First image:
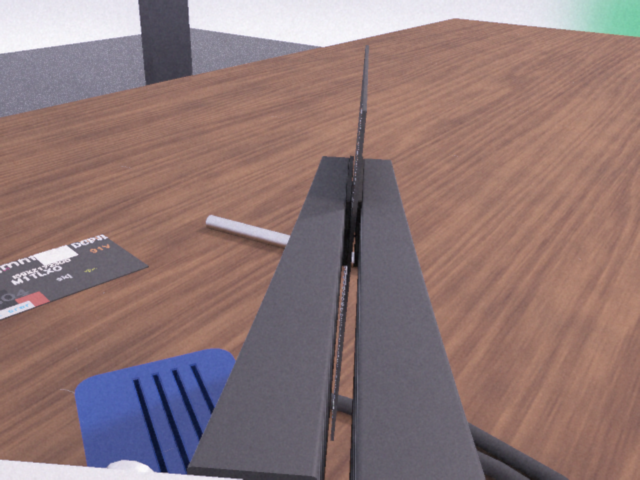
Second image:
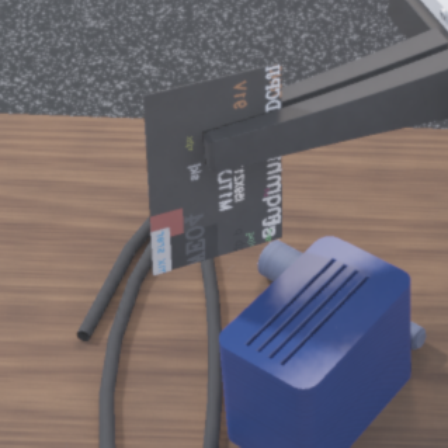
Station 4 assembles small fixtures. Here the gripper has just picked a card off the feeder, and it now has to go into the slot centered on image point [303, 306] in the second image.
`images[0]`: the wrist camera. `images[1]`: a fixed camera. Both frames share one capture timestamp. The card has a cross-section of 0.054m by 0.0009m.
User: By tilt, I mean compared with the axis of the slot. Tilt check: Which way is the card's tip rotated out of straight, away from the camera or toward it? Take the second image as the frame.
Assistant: The tip is rotated 3° toward the camera.
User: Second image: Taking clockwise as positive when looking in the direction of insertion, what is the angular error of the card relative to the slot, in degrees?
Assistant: 29°
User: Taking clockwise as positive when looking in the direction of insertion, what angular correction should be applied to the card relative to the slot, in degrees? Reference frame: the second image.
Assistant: -29°
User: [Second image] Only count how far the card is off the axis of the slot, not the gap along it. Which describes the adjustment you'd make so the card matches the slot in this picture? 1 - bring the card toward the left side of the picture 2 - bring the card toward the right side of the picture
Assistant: 2
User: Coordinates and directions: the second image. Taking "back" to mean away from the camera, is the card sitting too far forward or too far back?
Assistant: too far back
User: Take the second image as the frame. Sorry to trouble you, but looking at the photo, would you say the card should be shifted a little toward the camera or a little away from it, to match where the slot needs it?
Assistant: toward
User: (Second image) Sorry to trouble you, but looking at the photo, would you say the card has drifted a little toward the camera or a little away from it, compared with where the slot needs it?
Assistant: away
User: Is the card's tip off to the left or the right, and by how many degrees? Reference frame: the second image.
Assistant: The left, 3°
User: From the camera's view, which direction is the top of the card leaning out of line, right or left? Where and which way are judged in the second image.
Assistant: Right
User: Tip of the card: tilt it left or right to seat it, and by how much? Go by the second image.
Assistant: Right by 3°
